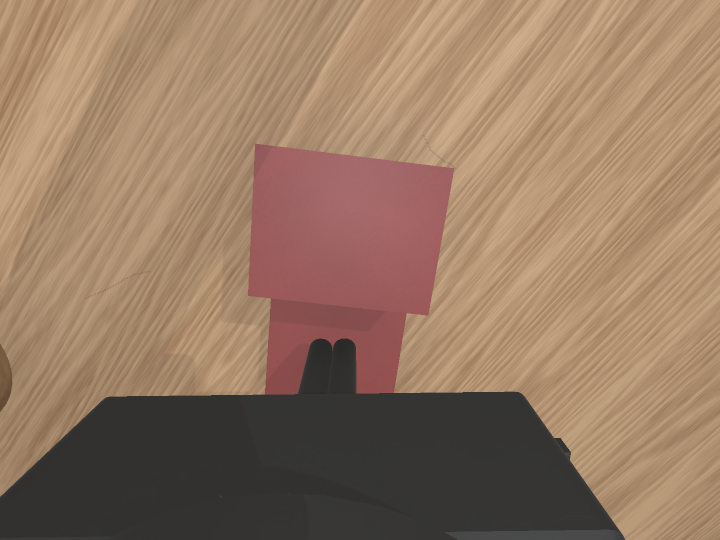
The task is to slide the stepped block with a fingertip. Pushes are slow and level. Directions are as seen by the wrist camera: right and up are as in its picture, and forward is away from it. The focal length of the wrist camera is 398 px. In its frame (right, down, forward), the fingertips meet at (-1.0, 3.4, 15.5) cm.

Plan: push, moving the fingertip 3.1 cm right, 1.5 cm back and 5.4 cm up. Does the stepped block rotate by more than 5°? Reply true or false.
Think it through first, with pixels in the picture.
The push goes from (333, 358) to (417, 215).
In the picture, it goes mostly up.
The center of mass is at (344, 262). Projected to the push's height, it's at (343, 270).
The push's line passes right of the center of mass.
Pushing up, right of the center of mass, turns it counterclockwise.
Answer: true

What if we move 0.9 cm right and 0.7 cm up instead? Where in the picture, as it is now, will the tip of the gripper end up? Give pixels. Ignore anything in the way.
(356, 340)

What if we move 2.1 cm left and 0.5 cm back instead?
(277, 361)
